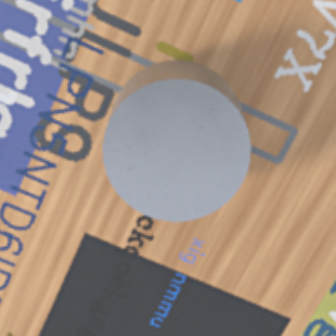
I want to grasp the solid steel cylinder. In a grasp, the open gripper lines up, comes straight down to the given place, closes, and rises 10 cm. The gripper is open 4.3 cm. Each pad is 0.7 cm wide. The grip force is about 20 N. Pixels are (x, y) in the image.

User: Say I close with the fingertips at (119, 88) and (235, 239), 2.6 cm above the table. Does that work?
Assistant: No
